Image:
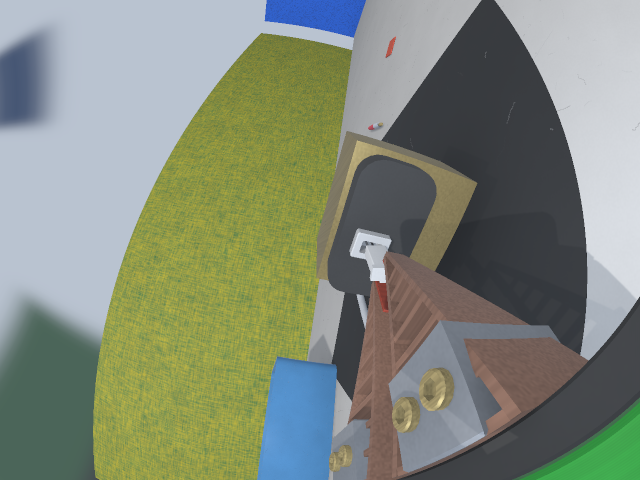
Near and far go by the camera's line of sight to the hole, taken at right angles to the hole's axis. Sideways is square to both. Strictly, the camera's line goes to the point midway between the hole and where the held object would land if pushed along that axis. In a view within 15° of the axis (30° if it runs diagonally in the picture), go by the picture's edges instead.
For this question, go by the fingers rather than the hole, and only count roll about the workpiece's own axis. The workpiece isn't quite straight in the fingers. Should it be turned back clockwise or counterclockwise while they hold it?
It should be turned back clockwise, 12 degrees.
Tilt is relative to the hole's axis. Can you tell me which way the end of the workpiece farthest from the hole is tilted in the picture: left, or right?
Right
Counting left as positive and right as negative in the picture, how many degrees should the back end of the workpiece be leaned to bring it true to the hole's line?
3°
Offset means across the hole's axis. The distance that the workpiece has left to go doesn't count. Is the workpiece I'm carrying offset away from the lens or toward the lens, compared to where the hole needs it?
It's offset away from the lens.
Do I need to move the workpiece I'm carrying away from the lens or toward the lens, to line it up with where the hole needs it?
I need to move it toward the lens.
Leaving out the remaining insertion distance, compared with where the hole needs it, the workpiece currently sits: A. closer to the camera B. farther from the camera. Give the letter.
B
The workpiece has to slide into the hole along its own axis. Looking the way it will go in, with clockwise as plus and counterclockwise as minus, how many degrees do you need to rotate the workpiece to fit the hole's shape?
+12°
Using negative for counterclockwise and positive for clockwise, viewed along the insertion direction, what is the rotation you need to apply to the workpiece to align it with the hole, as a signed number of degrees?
+12°
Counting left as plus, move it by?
1 mm
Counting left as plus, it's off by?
-1 mm
